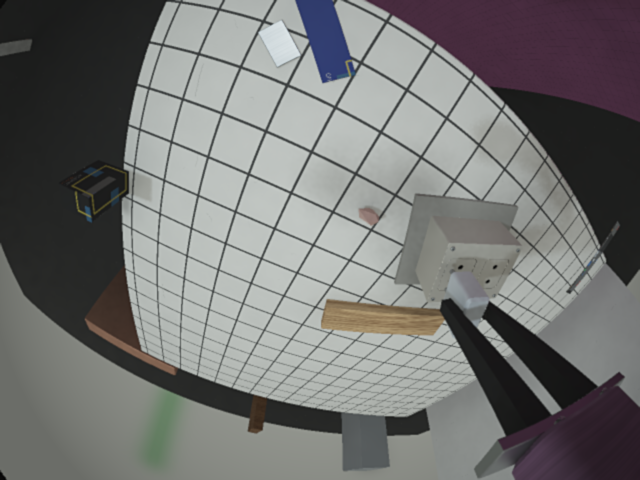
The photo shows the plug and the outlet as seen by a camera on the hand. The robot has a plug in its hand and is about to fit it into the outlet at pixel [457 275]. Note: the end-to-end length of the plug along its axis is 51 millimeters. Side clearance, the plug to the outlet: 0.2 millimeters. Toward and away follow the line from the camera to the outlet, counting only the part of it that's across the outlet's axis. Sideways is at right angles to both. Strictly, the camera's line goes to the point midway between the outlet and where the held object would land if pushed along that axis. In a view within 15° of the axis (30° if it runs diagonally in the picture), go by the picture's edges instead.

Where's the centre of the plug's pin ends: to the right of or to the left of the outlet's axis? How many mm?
Left, 8.5 mm

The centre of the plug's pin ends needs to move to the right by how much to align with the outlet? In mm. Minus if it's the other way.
8.5

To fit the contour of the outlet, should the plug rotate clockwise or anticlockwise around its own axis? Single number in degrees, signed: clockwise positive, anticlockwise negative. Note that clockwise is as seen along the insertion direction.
2.5

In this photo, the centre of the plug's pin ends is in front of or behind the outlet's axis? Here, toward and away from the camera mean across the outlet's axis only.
In front

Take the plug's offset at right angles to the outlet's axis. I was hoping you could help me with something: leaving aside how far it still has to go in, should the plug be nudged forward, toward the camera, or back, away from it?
back

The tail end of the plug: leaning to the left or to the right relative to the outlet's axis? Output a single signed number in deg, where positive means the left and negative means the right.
-2.7

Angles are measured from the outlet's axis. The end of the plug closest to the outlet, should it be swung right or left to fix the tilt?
It should be swung right.

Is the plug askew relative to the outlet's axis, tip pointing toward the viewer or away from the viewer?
Away

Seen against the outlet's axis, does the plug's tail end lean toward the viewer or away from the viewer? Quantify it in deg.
Toward, 7.5°

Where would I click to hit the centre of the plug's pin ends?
(449, 280)

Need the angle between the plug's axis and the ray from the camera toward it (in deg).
42.3°

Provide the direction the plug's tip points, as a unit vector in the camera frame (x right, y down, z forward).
[0.04, -0.44, 0.90]

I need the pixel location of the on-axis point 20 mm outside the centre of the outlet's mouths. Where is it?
(465, 290)

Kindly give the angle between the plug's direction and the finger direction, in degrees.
12.5°

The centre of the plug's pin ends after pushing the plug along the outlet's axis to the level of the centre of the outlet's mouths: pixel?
(444, 271)
